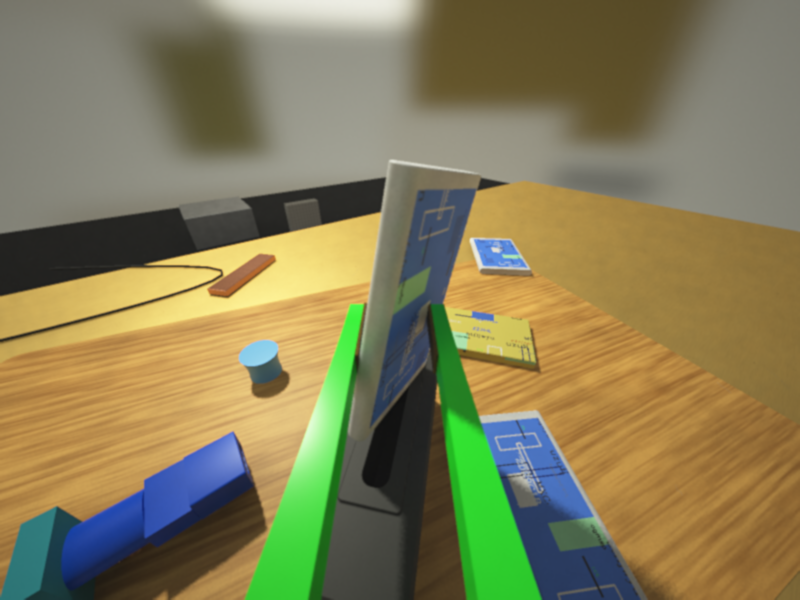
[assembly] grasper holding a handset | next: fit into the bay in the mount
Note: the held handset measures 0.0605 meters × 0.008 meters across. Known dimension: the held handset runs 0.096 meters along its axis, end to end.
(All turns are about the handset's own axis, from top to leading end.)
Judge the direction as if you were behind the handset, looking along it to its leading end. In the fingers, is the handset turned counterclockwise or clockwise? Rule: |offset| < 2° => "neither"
clockwise

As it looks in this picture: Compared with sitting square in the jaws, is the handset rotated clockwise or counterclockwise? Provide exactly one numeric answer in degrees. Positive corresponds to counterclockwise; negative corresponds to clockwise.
-30
